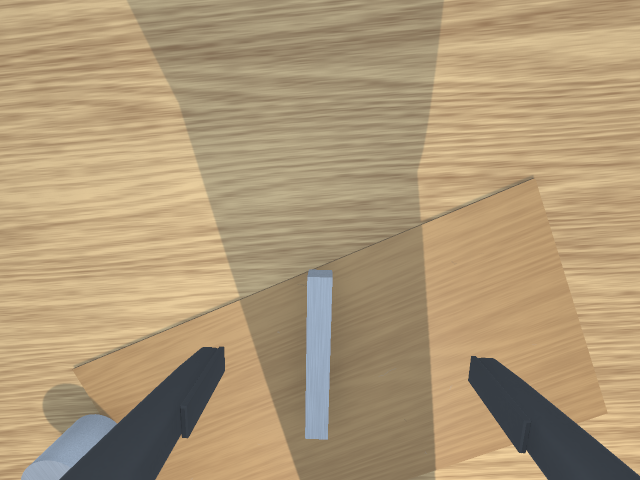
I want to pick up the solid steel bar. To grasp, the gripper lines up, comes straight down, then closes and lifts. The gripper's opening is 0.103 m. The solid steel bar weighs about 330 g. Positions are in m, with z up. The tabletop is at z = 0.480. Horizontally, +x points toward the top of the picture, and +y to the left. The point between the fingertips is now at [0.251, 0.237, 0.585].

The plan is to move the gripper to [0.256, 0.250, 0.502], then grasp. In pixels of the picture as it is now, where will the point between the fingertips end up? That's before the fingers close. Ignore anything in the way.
[320, 285]

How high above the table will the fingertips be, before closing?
0.022 m

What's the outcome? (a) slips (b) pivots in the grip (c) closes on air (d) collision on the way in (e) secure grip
c
